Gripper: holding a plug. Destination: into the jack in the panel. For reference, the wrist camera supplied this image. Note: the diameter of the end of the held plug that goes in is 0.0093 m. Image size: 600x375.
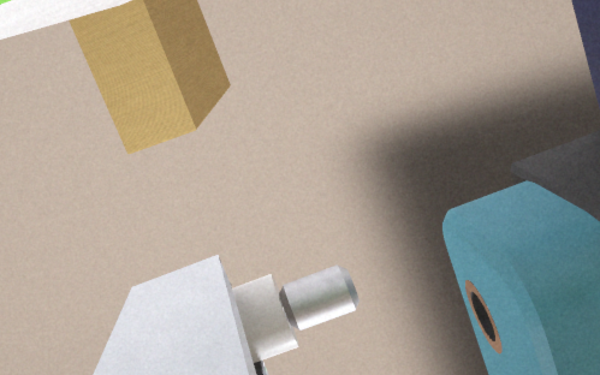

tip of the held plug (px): (353, 284)
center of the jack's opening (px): (483, 316)
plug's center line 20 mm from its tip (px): (256, 320)
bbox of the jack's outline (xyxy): [470, 291, 495, 341]
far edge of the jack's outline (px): (477, 316)
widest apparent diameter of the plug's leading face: 34 px
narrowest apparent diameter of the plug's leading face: 2 px
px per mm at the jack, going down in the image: 5.8
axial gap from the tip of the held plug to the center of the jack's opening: 19.5 mm
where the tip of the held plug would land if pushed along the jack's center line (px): (450, 249)
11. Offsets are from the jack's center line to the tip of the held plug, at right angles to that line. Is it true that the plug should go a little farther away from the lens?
No
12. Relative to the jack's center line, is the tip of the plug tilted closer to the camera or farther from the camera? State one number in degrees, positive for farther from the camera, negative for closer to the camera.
0
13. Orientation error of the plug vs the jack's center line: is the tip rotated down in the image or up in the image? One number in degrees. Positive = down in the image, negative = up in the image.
0
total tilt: 0°
